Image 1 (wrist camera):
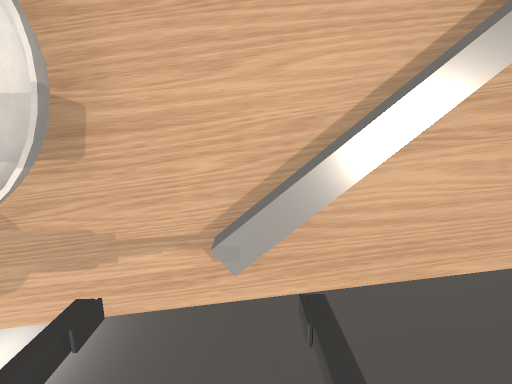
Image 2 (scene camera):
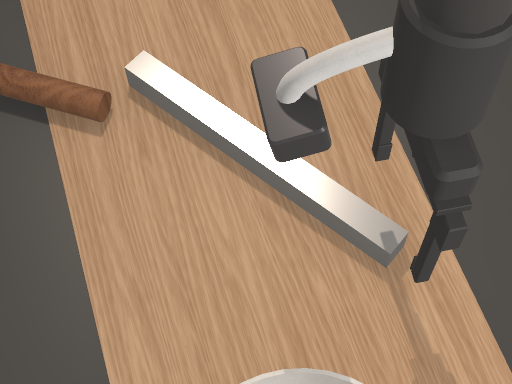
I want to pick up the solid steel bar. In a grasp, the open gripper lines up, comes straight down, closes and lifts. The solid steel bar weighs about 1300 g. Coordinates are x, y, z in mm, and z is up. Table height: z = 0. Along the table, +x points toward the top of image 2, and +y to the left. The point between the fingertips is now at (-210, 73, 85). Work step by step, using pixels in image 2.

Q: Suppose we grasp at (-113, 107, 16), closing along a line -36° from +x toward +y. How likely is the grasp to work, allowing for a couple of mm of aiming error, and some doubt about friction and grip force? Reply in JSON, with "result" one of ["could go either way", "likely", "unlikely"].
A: Open fingertips: (306, 181) and (363, 111)
Their height above the table: 16 mm
Way in: a finger hits the solid steel bar at (311, 179).
Answer: {"result": "unlikely"}
